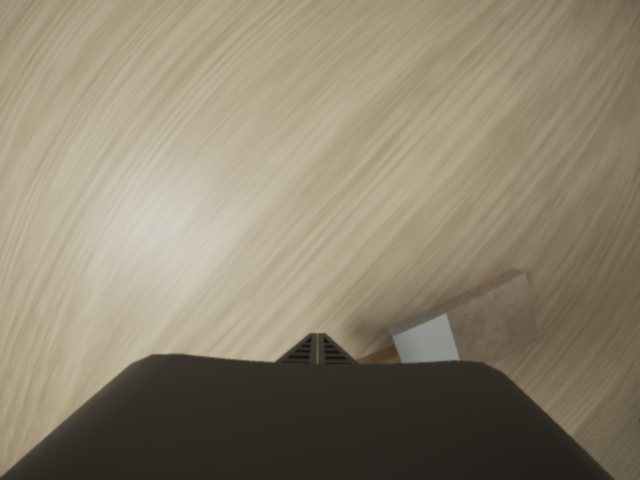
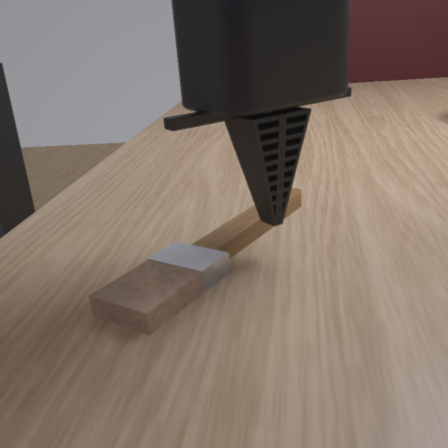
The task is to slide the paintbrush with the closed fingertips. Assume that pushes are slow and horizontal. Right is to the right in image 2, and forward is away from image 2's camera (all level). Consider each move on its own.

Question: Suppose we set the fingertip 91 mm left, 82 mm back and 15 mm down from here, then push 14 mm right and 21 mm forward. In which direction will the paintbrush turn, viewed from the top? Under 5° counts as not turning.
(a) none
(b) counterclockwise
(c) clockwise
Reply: a

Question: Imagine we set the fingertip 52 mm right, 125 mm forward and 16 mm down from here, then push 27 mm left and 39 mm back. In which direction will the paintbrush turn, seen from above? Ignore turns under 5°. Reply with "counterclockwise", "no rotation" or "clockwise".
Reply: no rotation

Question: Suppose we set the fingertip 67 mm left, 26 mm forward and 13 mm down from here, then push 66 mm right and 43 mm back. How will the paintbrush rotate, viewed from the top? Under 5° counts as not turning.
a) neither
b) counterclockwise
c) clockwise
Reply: c

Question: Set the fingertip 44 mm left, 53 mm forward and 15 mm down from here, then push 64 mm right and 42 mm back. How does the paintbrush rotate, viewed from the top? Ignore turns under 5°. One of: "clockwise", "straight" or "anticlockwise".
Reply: clockwise

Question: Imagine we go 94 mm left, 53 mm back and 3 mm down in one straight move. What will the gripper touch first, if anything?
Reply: Nothing

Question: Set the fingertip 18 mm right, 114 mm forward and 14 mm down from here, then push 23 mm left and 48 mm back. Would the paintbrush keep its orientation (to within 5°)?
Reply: Yes.

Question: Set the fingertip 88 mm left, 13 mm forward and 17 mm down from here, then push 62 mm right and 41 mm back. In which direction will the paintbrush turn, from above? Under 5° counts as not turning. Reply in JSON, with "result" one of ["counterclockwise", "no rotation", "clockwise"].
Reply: {"result": "counterclockwise"}

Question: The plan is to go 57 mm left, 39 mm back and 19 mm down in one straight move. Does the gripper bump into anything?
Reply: Yes.

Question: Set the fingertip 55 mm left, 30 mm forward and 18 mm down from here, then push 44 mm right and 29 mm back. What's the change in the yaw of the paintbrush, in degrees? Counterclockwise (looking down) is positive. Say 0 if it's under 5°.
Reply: -25

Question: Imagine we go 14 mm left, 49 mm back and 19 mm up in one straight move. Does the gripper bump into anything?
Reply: No
